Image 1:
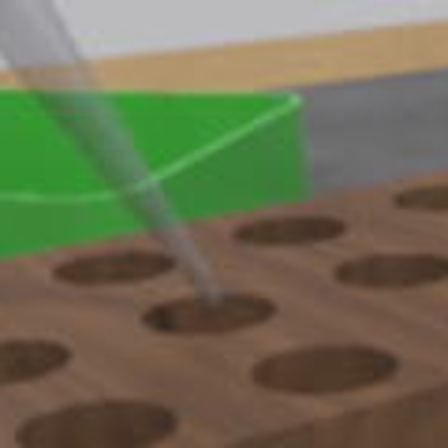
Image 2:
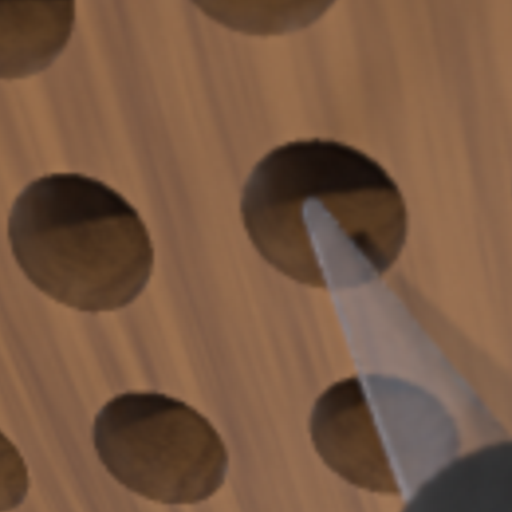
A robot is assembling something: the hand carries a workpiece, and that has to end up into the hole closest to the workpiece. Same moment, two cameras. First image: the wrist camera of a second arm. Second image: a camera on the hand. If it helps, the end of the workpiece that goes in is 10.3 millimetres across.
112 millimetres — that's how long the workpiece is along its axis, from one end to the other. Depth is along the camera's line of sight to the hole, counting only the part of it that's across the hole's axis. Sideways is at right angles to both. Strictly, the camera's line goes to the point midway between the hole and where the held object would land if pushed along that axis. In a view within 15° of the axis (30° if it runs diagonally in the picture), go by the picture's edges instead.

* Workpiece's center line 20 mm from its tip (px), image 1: (130, 179)
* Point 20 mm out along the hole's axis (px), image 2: (268, 326)
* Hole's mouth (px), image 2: (323, 216)
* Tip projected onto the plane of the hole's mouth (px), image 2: (317, 197)
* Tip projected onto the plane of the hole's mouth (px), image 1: (217, 317)
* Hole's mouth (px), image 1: (209, 313)
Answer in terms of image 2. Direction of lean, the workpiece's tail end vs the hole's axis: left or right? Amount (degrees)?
23 degrees right
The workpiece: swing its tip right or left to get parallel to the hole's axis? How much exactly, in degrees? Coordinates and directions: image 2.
23 degrees right
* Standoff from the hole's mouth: 2.2 mm
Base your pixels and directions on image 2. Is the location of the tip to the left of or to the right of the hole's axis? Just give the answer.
Left
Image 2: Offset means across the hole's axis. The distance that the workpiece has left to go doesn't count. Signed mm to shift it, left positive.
-1.4 mm
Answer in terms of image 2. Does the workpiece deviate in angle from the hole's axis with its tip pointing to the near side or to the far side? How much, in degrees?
18 degrees to the far side
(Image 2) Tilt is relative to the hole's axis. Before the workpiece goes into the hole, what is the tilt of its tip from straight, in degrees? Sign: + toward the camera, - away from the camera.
-18°
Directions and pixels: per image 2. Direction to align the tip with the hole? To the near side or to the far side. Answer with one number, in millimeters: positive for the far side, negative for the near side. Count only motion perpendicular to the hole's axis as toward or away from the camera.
1.8
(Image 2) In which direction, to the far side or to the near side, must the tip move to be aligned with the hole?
Far side
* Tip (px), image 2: (312, 208)
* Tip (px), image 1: (216, 301)
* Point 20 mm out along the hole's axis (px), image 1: (192, 162)
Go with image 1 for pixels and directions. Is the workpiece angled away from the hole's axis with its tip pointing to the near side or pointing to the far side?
Far side
